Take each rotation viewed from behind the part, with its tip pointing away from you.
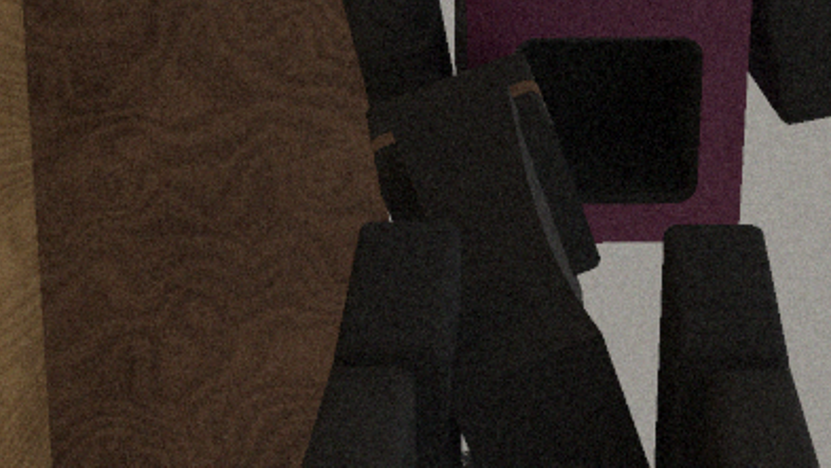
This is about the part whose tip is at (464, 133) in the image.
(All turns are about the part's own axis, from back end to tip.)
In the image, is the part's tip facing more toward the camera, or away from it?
away
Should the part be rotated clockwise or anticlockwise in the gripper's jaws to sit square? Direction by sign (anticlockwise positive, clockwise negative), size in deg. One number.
-18
